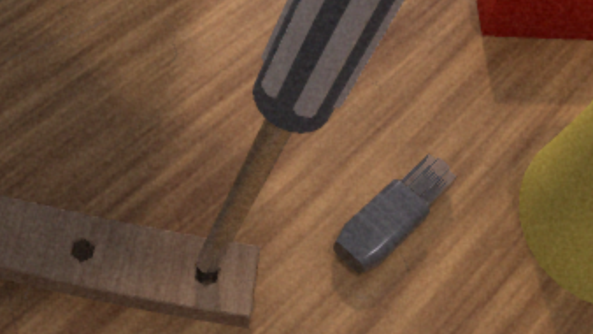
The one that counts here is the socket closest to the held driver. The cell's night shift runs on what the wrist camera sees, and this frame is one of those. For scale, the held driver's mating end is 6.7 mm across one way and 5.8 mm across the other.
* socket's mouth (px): [206, 273]
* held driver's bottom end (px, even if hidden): [206, 264]
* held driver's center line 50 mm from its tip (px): [253, 174]
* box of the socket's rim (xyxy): [194, 262, 218, 284]
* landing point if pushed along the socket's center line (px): [206, 266]
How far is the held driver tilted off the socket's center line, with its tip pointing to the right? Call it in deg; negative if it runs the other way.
-14
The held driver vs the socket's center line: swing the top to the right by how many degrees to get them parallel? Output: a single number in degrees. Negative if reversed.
-14
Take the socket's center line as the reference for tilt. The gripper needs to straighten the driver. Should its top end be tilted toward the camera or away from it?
toward
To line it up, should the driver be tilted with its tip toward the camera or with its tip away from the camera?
Tilt it 5° with its tip away from the camera.
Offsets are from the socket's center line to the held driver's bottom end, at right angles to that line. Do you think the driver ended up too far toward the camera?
No
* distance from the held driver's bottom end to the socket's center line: 2.0 mm
